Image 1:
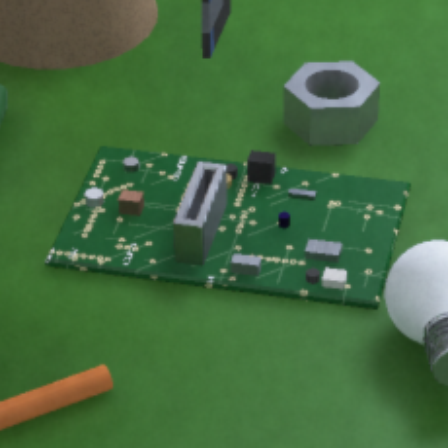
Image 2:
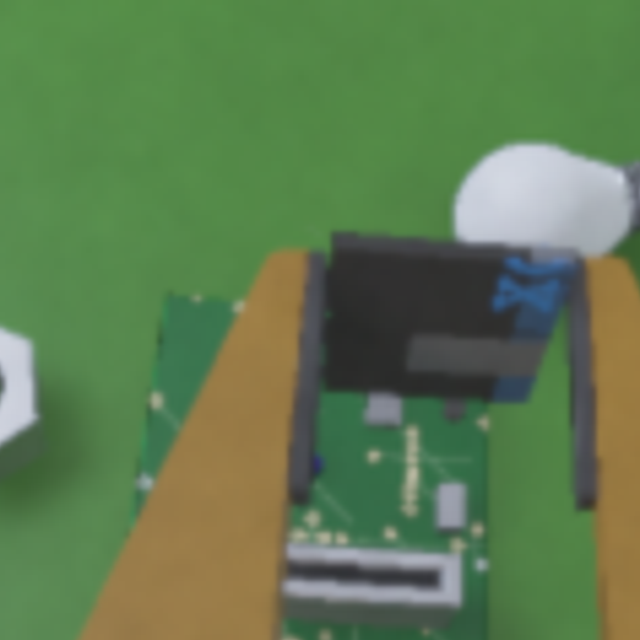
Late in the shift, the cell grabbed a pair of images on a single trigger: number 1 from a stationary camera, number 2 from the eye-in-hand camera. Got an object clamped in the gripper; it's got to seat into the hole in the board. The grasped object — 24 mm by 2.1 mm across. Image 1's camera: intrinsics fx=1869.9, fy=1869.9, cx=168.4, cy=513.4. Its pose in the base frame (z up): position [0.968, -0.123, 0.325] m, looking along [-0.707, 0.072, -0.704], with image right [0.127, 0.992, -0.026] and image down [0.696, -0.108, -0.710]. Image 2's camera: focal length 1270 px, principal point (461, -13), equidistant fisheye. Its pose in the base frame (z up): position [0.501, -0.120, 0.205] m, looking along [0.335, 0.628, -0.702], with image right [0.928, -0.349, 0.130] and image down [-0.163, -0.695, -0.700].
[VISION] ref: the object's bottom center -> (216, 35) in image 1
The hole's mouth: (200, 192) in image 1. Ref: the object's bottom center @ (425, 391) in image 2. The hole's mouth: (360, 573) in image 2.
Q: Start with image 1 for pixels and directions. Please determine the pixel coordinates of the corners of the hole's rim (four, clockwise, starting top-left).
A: (205, 167), (215, 168), (195, 218), (184, 217)

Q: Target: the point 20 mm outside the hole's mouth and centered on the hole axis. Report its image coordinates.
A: (199, 132)

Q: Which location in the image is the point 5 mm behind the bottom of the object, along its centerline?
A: (216, 18)

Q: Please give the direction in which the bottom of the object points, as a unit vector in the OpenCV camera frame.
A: [0.02, 0.72, 0.69]

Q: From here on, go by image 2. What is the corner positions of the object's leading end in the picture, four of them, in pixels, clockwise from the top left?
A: (323, 376), (526, 389), (526, 404), (322, 392)

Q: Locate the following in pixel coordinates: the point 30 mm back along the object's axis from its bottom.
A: (452, 258)

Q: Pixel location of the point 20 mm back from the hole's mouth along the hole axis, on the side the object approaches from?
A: (369, 530)

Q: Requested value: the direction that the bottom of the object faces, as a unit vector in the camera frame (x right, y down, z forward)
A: [-0.11, 0.70, 0.71]

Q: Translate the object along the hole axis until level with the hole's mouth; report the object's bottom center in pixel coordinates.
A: (388, 539)

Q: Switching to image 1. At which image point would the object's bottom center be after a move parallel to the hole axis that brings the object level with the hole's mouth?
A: (218, 203)

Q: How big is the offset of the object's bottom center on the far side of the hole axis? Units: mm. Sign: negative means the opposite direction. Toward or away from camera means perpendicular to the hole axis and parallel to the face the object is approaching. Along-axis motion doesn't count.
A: -5.3
